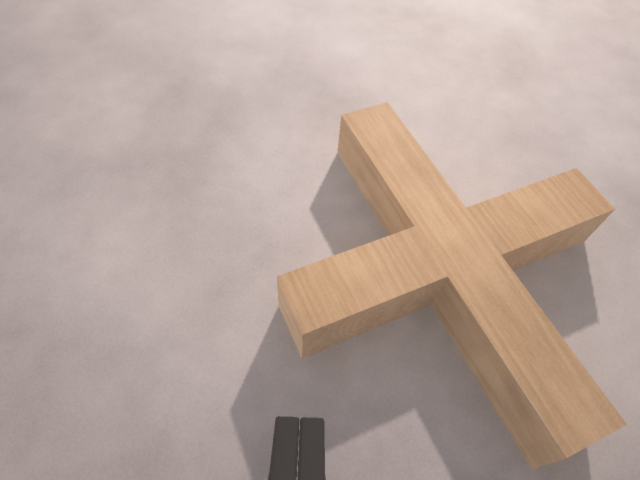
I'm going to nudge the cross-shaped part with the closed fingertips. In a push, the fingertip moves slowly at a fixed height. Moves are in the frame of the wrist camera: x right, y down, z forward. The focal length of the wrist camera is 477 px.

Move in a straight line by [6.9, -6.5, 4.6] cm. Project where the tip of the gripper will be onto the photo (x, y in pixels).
[478, 215]

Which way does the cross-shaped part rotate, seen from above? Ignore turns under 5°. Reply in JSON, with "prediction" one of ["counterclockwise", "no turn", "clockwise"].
{"prediction": "no turn"}
